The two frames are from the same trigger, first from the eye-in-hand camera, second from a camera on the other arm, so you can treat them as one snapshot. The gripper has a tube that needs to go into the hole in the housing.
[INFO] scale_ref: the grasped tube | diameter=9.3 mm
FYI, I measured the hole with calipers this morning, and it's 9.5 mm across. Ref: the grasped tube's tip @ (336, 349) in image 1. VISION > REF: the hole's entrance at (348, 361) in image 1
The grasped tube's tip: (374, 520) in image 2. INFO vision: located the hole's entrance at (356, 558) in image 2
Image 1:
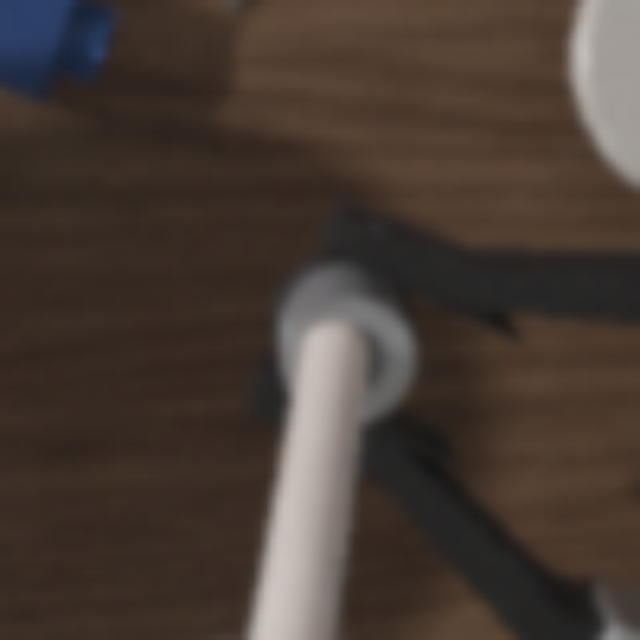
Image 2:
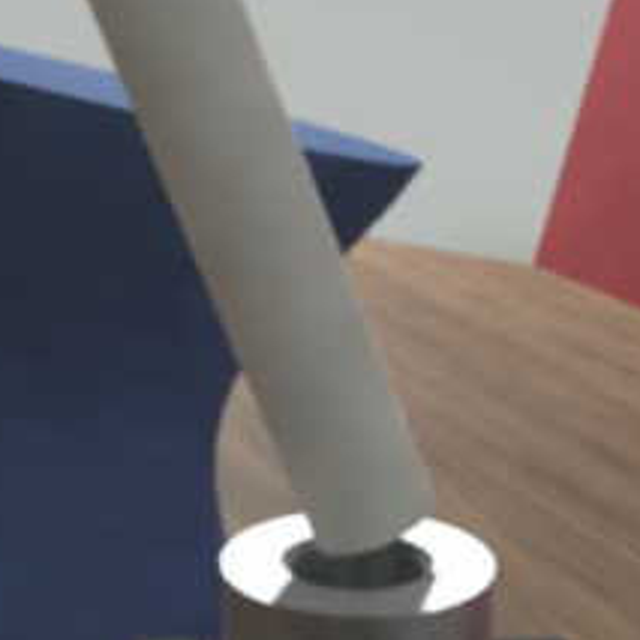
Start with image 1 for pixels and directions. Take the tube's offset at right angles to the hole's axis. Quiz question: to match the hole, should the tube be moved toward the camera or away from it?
Away from it
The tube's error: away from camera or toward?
Toward the camera.
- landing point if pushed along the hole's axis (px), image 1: (335, 345)
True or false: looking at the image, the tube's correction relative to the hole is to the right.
True
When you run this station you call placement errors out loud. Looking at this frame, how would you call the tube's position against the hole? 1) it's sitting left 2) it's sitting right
1
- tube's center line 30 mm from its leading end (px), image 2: (217, 130)
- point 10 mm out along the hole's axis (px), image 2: (358, 423)
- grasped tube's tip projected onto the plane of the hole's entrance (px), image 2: (374, 544)
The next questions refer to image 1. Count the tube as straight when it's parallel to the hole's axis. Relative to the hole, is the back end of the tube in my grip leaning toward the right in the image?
No
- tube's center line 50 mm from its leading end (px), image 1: (297, 608)
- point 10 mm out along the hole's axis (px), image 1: (351, 383)
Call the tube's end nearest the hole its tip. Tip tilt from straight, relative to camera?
20° toward the camera.
